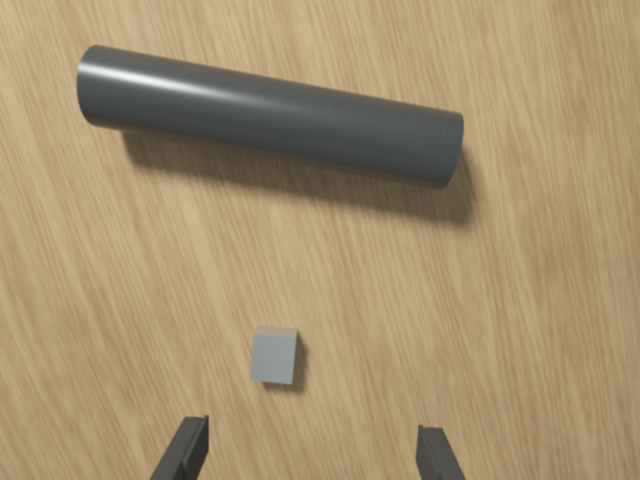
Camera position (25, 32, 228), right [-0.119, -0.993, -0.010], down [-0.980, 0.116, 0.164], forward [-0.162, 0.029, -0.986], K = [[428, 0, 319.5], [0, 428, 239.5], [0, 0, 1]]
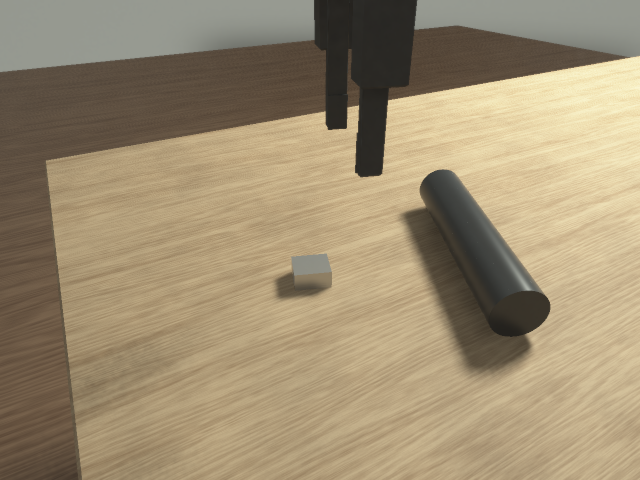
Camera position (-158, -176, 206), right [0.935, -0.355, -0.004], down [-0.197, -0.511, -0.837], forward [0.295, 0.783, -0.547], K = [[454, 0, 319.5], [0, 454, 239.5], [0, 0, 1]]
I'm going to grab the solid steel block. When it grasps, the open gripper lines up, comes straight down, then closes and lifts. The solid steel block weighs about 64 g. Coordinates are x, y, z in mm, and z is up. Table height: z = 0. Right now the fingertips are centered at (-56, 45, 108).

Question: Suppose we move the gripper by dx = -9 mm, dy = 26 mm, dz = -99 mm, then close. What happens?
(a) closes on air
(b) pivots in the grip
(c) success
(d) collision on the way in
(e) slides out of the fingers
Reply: c

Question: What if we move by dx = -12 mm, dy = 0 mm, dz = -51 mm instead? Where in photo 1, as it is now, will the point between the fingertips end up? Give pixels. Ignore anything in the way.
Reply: (319, 388)

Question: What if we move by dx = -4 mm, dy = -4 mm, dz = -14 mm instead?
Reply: (325, 422)
